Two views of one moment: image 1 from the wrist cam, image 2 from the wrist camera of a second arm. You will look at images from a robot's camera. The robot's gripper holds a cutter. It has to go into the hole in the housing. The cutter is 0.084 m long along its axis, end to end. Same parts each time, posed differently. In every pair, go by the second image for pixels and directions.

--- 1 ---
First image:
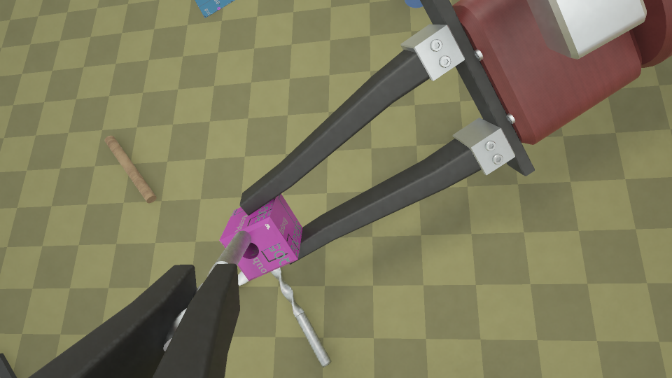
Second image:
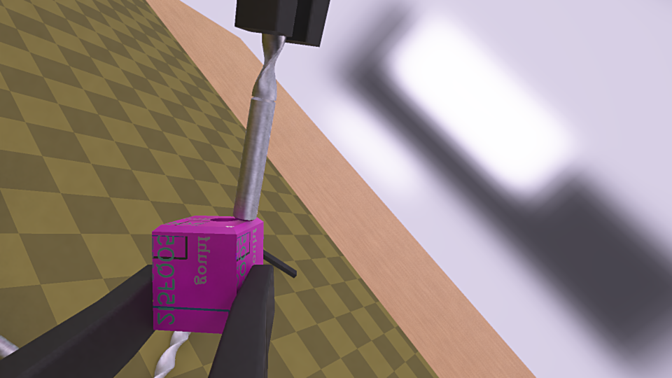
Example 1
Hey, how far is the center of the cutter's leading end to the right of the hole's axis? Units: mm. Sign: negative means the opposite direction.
6.2

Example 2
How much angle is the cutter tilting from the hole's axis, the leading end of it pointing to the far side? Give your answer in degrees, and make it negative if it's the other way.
10

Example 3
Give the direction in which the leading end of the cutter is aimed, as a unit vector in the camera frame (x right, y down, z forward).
[-0.20, 0.96, 0.18]

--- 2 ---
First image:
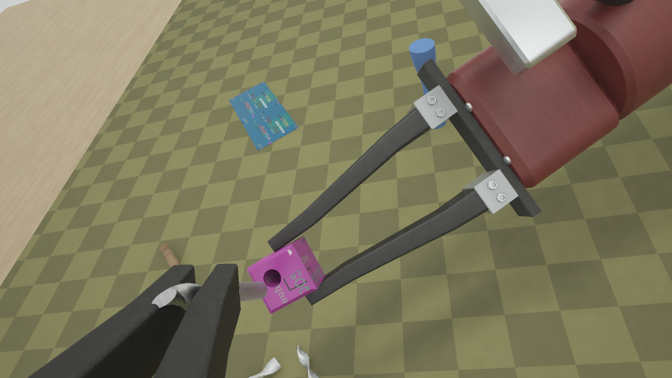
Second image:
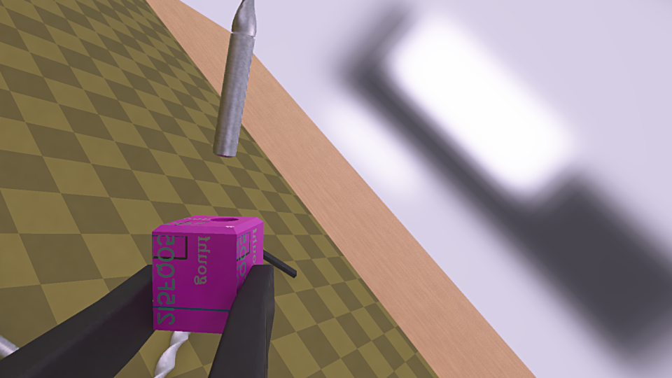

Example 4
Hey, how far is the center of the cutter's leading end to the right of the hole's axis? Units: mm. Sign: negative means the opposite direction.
-0.3

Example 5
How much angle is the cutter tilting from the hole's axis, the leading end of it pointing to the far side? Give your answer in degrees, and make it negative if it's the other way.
10

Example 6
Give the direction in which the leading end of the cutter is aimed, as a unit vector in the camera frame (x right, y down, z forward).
[-0.20, 0.96, 0.17]

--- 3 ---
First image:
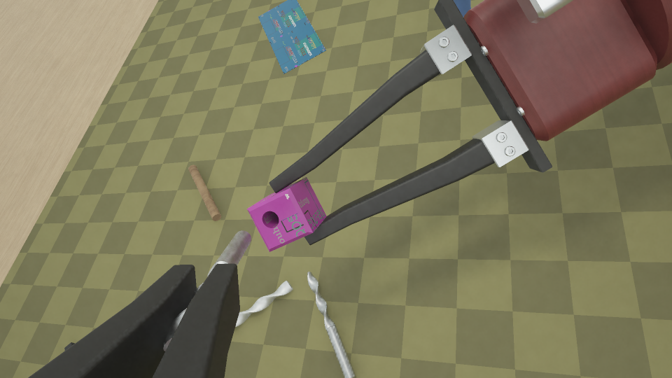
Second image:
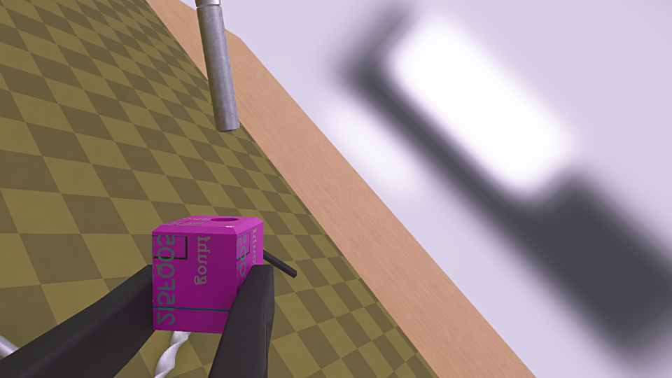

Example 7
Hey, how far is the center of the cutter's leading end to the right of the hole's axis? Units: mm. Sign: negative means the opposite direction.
1.2

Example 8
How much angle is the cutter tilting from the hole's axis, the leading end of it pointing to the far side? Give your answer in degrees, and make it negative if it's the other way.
9

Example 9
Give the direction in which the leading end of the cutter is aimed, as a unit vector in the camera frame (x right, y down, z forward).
[0.10, 0.97, 0.24]

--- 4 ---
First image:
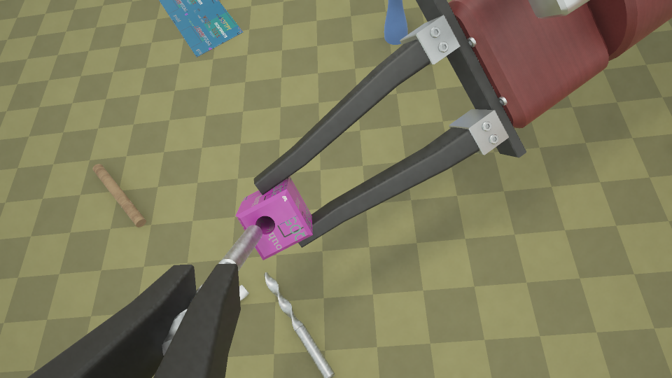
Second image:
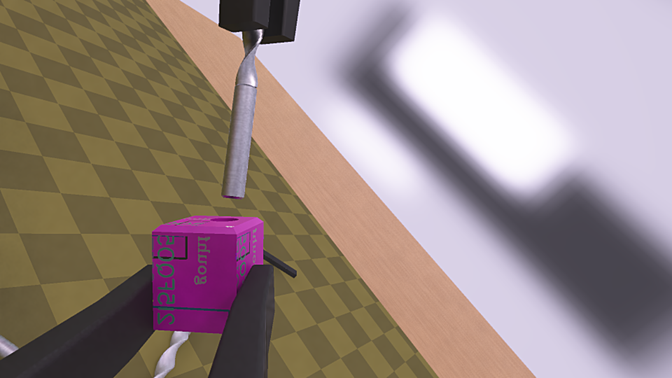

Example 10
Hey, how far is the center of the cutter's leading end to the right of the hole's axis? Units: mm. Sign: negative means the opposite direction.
2.5

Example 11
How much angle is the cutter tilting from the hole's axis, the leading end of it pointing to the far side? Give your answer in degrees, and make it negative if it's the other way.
-6

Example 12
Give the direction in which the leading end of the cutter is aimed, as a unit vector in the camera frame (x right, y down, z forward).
[-0.10, 0.99, -0.08]

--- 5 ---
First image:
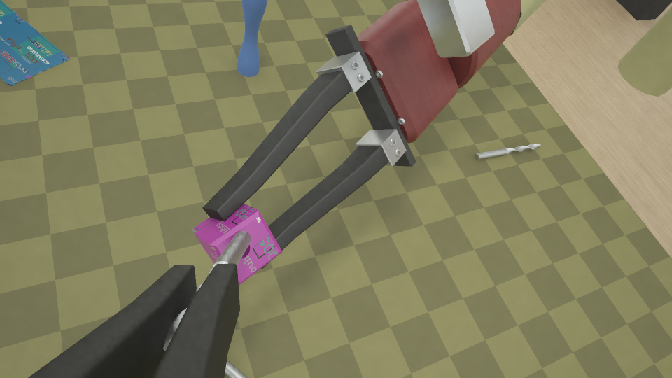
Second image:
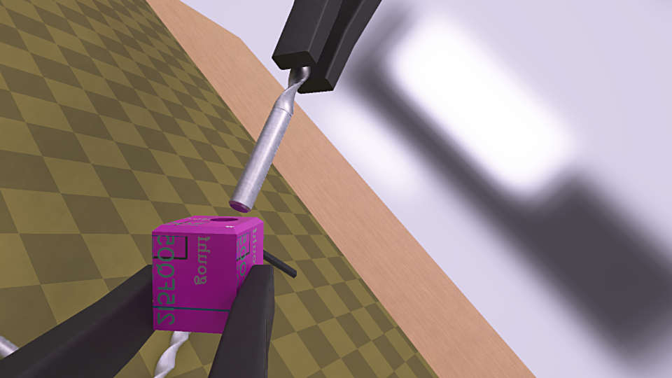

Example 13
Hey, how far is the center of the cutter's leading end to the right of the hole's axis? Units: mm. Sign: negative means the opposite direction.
4.4

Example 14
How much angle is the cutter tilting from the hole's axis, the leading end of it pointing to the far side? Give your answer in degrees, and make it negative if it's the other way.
-25

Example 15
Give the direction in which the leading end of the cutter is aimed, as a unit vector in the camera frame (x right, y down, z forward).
[-0.30, 0.85, -0.43]
